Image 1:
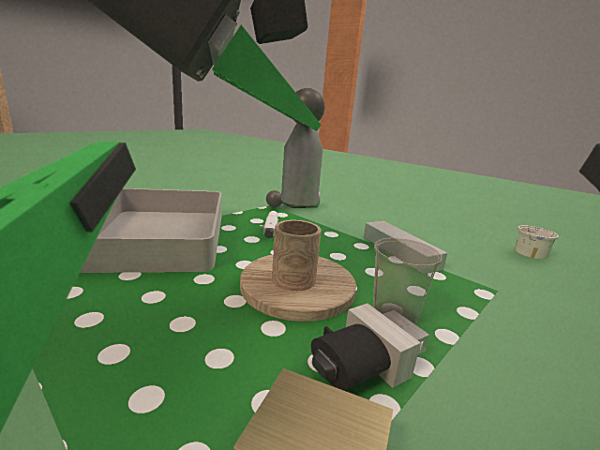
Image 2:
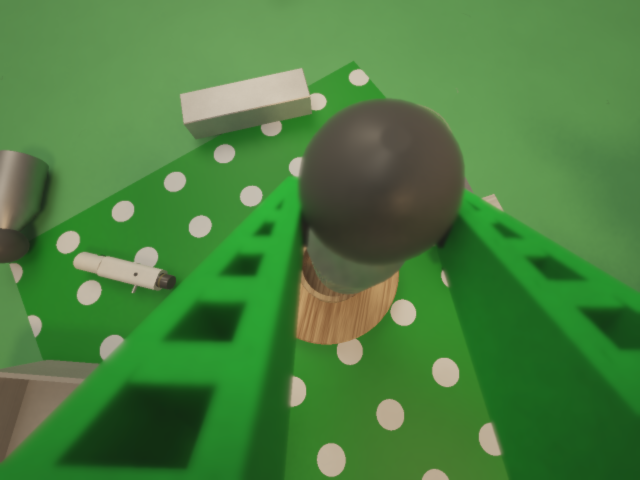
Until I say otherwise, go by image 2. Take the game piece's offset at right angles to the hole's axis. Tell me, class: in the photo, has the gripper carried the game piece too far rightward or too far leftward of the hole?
It has carried it too far rightward.

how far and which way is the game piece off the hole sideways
5.1 mm right

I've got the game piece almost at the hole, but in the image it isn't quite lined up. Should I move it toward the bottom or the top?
top

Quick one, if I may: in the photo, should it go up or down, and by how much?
Up, 1.9 mm
